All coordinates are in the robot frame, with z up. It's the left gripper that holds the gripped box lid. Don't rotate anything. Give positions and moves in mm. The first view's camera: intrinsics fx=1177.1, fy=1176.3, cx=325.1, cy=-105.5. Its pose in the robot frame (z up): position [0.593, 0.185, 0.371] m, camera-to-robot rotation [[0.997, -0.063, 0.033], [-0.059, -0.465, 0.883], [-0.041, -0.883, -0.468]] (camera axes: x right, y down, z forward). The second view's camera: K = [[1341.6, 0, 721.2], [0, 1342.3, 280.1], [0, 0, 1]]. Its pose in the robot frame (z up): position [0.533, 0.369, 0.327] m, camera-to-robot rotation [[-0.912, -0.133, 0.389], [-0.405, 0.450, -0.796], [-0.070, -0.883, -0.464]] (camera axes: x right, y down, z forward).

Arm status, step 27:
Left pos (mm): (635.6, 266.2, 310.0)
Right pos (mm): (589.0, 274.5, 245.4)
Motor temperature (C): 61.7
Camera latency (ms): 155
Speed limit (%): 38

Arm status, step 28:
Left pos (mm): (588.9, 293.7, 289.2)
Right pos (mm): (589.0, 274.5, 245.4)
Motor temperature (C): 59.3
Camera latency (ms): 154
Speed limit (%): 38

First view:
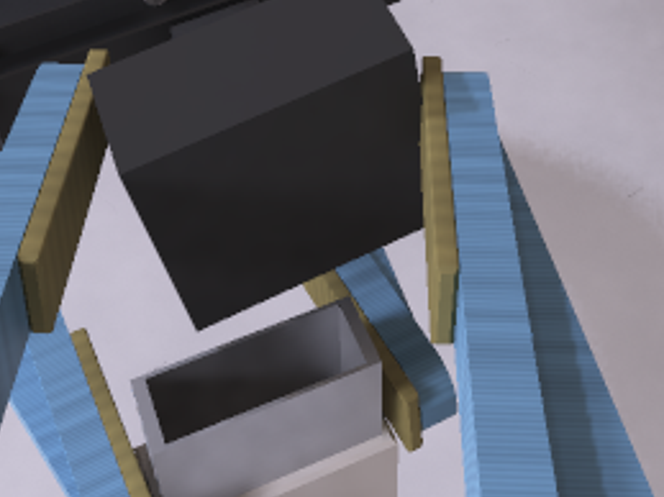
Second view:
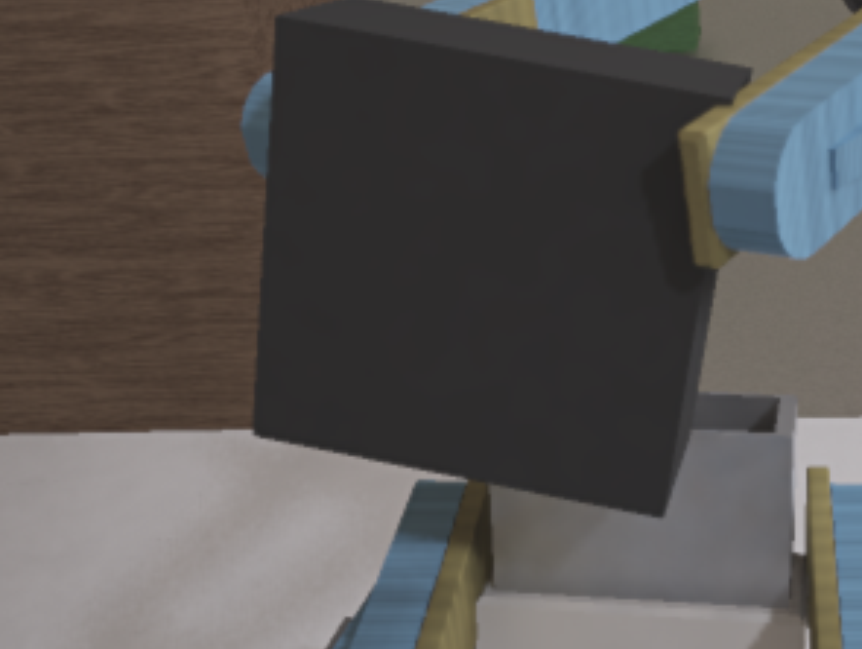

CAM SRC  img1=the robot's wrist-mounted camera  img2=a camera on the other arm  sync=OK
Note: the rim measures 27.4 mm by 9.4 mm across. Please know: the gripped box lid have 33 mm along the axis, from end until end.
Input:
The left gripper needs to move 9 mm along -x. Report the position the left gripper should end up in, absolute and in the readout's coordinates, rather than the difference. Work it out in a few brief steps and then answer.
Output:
Now at (588.9, 293.7, 289.2)
Move by (-9.0, 0.0, 0.0)
x: 588.9 - 9.0 = 579.9
y: 293.7 + 0.0 = 293.7
z: 289.2 + 0.0 = 289.2
Answer: (579.9, 293.7, 289.2)
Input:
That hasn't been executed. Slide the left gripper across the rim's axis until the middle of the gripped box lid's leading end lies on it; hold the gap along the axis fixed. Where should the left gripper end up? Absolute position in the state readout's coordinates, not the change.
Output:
(582.6, 277.0, 286.0)
